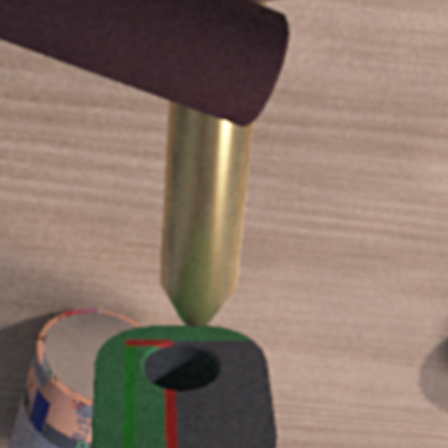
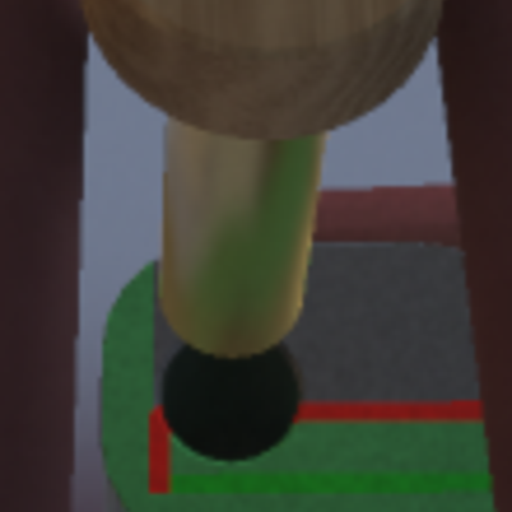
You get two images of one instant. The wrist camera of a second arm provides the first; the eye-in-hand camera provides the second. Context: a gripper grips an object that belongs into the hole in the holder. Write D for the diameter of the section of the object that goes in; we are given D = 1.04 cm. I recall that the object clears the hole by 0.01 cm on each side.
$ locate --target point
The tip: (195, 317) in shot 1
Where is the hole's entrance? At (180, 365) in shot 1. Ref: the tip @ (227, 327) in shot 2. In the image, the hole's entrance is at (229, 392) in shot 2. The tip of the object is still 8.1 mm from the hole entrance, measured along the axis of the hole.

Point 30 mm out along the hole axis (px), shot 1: (186, 175)
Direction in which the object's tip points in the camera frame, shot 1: [-0.03, 0.73, 0.68]
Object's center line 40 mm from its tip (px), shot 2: (254, 51)
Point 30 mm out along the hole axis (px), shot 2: (237, 222)
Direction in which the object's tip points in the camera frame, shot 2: [-0.03, 0.57, 0.82]
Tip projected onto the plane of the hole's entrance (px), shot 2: (225, 369)
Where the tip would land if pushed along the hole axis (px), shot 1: (193, 364)

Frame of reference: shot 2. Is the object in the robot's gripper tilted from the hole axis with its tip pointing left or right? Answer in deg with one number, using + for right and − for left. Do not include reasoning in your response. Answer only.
-1.4

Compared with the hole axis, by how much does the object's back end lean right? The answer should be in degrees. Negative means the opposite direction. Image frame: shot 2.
1.4

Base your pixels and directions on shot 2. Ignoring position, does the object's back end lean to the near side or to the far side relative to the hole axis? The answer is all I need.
Far side

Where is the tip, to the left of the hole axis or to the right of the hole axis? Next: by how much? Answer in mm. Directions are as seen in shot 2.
Left, 0.4 mm

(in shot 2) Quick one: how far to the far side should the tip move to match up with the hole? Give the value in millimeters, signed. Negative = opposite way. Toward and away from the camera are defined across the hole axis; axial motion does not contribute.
-1.9

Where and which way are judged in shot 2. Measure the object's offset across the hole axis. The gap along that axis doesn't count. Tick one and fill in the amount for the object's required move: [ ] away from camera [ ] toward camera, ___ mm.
Toward camera, 1.9 mm

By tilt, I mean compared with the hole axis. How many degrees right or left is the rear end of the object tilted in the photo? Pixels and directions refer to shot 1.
1.7° right.

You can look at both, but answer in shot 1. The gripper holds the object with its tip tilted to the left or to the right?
The tip is tilted to the left.

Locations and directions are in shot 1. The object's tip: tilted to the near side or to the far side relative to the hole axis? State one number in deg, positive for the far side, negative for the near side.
1.4
